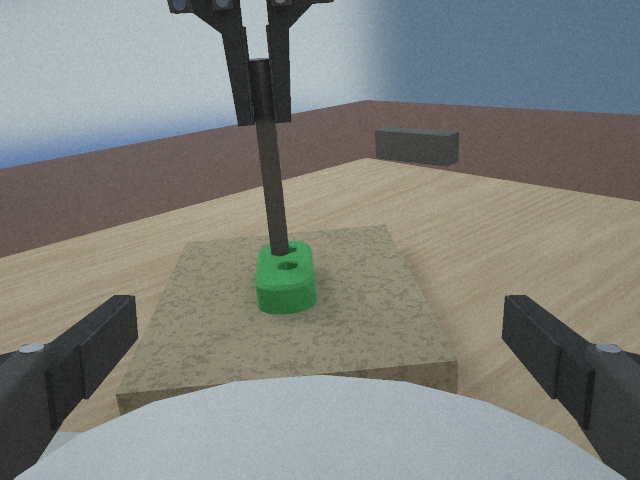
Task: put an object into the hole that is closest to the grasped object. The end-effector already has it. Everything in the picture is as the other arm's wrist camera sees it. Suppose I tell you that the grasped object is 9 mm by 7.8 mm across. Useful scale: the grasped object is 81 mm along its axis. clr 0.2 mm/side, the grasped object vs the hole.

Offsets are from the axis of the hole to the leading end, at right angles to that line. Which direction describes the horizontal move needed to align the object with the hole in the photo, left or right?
Right

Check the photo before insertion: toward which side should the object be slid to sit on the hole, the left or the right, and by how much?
The right, 2.6 mm

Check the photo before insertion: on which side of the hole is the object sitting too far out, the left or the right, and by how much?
The left, 2.6 mm

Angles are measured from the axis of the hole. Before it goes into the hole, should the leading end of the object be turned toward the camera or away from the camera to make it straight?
toward

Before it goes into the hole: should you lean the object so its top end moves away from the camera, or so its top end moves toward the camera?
away

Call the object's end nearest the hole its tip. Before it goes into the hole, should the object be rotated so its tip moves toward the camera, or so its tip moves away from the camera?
It should be rotated so its tip moves toward the camera.

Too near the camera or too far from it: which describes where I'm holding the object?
Too far from it.
